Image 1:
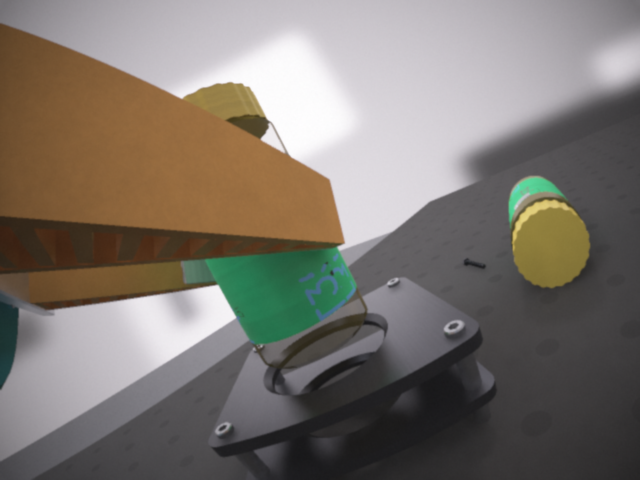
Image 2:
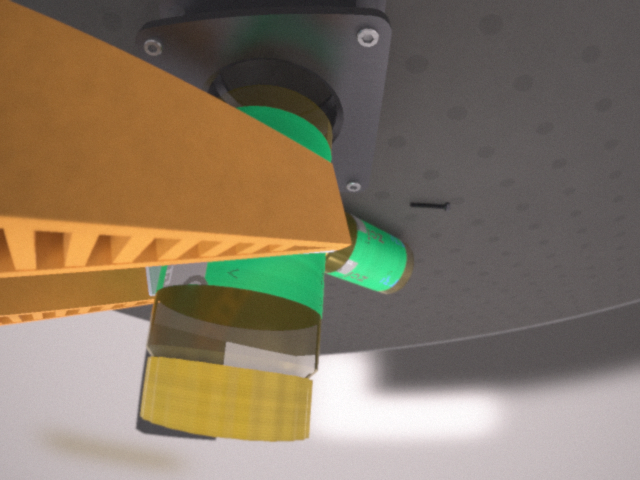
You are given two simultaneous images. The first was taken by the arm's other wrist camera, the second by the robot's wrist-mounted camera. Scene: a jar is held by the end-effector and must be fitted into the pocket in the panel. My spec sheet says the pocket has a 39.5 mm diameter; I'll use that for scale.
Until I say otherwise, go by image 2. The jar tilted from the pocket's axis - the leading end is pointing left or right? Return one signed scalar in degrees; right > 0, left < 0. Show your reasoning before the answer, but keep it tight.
Leading end at [268, 128]
50 mm back along its center line: [239, 300]
If it were straight, that would be at [240, 300]
The difference has a component of 0.7 px left
At about 4.54 px/mm, that's 0.7 / 4.54 = 0.2 mm
Its tail end leans asin(0.2 / 50) = 0° that way
So: 0
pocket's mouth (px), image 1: [323, 349]
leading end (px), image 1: [316, 337]
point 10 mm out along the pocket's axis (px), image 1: [308, 323]
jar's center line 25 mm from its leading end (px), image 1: [278, 267]
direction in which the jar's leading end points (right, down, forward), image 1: [0.45, 0.89, 0.07]
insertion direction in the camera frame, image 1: [0.45, 0.89, 0.06]
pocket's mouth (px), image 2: [269, 117]
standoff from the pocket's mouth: 4.6 mm
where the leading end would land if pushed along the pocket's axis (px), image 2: [271, 117]
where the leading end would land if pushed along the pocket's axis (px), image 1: [323, 348]
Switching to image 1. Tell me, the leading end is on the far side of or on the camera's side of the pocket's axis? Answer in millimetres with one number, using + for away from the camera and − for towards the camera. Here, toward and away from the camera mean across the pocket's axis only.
0.5
